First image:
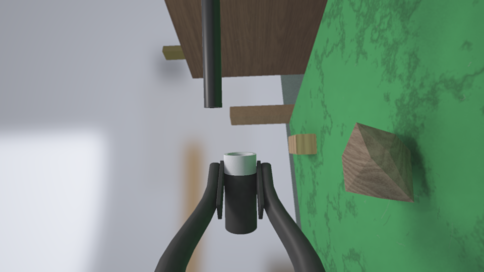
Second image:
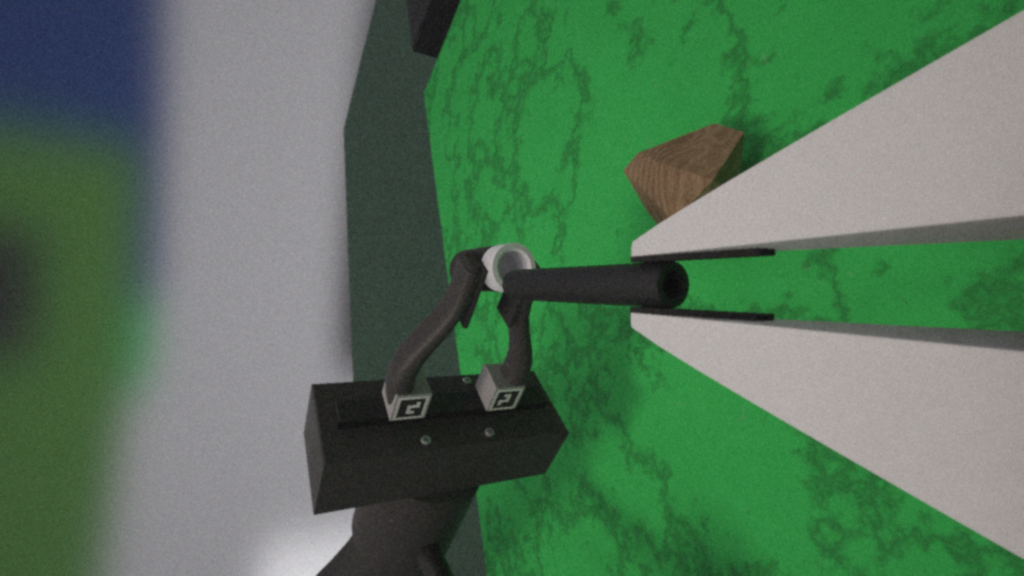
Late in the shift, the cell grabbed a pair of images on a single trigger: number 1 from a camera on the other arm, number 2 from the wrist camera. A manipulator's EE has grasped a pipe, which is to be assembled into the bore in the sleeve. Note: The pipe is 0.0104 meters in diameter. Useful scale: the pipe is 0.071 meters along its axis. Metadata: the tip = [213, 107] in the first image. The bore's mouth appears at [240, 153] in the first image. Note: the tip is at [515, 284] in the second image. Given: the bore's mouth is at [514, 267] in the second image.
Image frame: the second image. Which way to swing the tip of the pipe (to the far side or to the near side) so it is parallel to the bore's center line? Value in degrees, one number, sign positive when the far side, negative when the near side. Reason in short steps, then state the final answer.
If it were straight, the pipe would be seen about 29° from end-on
It's seen about 29° from end-on
Its rear end leans 29 - 29 = 0°
So: 0

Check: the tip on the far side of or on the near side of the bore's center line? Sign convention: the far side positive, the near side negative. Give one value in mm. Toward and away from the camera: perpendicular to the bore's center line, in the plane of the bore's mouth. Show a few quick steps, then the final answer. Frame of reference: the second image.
The second image: tip at [515, 284], bore at [514, 267]
The first image: tip at [213, 107], bore at [240, 153]
Let g be the gap along the axis, d the offset away from the second image's camera, and s the offset downward in the second image
s ≈ 6.4 mm
In the second image it looks 0.0 mm out along the axis: 0.49 g + 0.87 d - 0.03 s = 0.0
In the first image it looks 26.7 mm out along the axis: 0.99 g + 0.01 d - 0.13 s = 26.7
Solving: g = 28.0 mm, d = -15.5 mm
So: -15.5
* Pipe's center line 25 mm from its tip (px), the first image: [212, 63]
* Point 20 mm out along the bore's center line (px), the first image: [239, 121]
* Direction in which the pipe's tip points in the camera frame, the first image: [0.02, 1.00, 0.06]
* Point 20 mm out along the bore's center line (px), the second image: [540, 265]
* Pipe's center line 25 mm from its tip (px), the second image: [556, 284]
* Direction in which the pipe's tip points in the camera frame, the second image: [-0.47, -0.02, 0.88]
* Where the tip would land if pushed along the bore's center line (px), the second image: [480, 284]
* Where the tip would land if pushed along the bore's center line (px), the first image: [214, 156]
